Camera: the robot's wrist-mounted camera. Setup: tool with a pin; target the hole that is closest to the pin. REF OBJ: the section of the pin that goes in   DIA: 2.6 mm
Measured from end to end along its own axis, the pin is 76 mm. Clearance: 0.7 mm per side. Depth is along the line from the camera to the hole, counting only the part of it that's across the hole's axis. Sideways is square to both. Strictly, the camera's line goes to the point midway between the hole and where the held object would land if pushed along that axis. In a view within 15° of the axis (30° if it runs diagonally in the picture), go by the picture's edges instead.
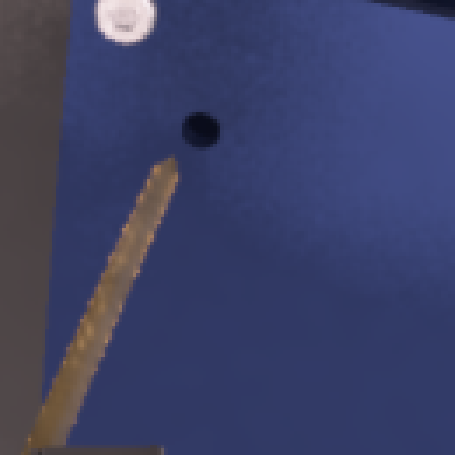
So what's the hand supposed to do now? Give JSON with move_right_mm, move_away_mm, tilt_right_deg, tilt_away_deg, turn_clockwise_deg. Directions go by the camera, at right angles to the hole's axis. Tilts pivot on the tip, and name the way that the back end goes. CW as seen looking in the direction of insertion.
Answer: {"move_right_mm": 1.4, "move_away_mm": -1.5, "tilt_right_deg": 0, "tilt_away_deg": 0, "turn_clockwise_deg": 0}
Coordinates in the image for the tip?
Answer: [173, 157]
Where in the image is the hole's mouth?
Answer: [201, 130]
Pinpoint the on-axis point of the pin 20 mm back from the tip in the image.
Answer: [125, 262]
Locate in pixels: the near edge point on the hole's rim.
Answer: [208, 114]
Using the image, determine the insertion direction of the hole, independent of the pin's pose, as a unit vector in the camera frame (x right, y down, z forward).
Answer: [0.14, -0.67, 0.73]
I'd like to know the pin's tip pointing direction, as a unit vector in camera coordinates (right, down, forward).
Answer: [0.14, -0.67, 0.73]
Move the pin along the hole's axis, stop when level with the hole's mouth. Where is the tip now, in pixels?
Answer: [182, 137]
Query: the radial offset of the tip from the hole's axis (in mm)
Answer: 2.1
